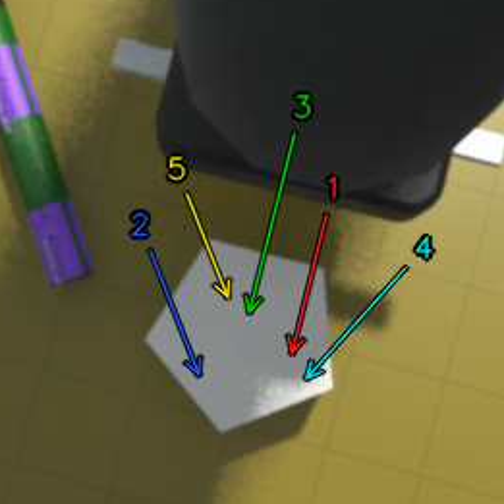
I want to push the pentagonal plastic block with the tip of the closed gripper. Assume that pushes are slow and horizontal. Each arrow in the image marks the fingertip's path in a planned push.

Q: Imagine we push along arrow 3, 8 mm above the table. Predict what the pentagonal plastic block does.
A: It slides along with almost no turn.
